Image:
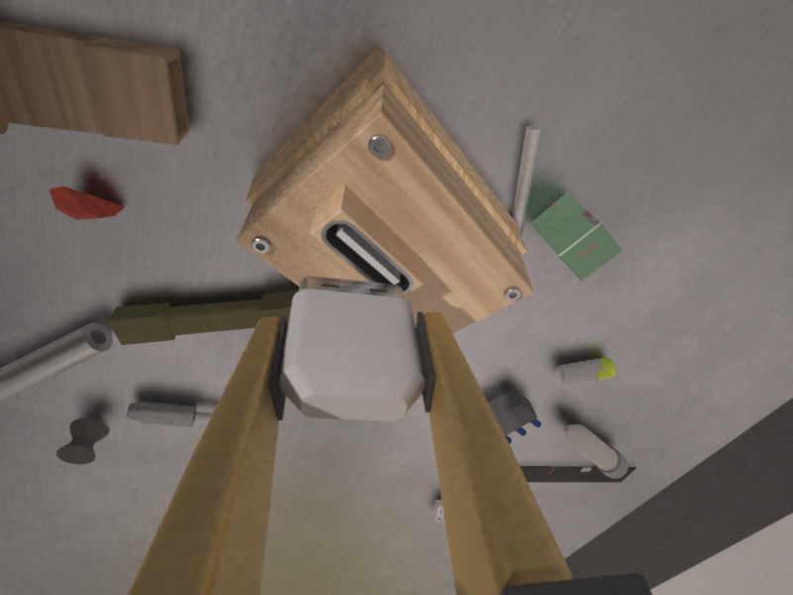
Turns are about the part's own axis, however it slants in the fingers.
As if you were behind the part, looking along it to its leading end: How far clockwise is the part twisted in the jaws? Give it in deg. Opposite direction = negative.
9
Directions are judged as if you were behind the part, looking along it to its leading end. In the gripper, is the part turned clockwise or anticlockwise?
Clockwise
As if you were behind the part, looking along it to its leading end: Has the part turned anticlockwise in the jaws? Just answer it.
No
